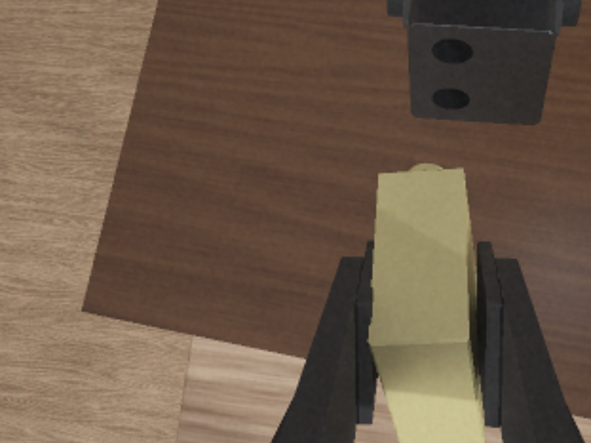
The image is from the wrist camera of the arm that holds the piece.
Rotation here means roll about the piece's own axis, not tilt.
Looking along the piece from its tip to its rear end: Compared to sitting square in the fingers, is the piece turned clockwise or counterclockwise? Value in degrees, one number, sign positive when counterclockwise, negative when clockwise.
-6

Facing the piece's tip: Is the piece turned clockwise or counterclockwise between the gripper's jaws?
Clockwise
